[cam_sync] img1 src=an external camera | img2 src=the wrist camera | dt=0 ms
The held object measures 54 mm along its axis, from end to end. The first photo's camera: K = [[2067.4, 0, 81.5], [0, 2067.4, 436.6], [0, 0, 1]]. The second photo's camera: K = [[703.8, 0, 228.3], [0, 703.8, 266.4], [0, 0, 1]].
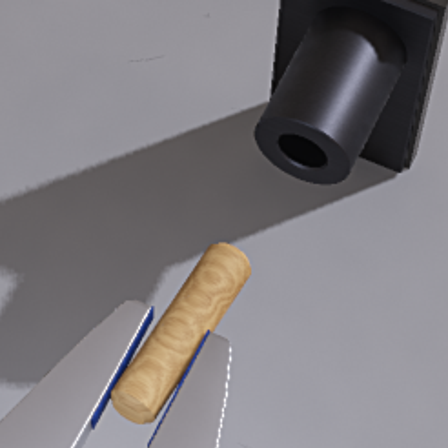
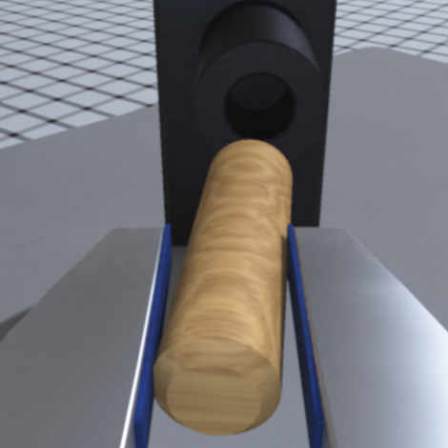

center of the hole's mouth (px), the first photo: (301, 152)
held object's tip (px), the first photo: (233, 255)
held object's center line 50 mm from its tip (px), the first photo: (135, 401)
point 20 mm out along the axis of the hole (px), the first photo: (271, 209)
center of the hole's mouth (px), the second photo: (259, 109)
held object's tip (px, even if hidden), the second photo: (251, 173)
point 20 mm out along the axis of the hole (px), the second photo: (263, 145)
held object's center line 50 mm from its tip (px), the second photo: (217, 377)
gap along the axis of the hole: 38.4 mm
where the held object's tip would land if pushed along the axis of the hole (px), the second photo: (246, 97)
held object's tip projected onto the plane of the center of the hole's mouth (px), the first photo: (292, 143)
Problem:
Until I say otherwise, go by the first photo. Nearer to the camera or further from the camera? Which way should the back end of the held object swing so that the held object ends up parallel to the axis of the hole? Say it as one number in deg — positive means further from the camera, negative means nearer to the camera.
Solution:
-2
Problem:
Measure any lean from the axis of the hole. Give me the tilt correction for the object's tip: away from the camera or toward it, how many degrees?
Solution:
Away from the camera, 2°
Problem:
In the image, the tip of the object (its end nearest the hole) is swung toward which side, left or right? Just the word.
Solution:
right
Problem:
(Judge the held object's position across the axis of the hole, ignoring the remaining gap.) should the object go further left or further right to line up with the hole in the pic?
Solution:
further right
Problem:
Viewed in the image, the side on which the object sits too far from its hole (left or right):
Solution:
Left
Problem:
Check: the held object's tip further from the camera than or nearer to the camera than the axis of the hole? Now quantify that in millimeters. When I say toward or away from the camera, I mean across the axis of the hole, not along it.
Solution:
nearer, 2.0 mm
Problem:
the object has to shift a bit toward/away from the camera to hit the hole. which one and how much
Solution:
away, 2.0 mm
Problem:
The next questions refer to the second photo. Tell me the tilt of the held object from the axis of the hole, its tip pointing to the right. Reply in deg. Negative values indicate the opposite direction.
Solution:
6
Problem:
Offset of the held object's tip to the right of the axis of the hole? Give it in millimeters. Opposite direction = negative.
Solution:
-2.6
